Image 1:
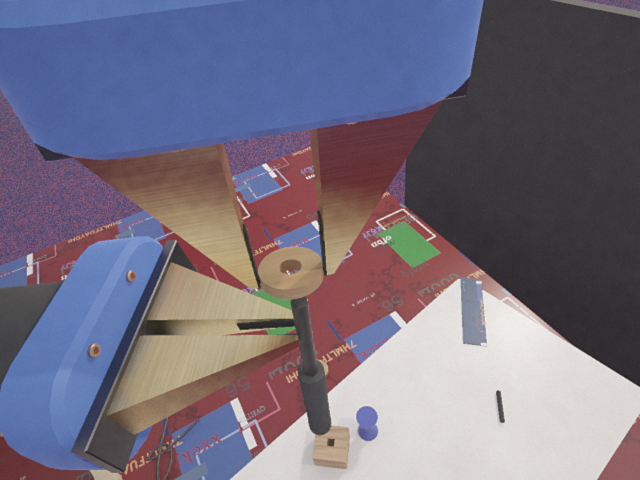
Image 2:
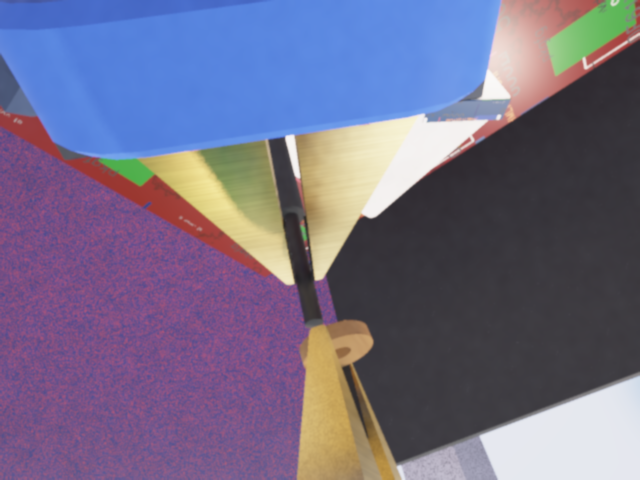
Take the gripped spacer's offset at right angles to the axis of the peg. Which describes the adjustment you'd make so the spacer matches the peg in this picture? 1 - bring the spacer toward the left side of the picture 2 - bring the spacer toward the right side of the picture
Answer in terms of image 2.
1
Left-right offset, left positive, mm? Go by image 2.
-4.8 mm
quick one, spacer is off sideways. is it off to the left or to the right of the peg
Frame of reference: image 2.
to the right
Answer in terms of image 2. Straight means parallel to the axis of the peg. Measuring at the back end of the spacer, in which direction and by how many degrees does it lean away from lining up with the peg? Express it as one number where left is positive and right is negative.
-6°
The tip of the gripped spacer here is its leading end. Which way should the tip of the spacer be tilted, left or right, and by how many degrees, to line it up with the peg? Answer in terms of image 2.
Right, 6 degrees
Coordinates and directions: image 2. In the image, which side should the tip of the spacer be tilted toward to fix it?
Right
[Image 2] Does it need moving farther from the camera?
Yes.
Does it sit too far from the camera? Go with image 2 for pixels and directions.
No.
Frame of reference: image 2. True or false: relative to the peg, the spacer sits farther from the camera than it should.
False
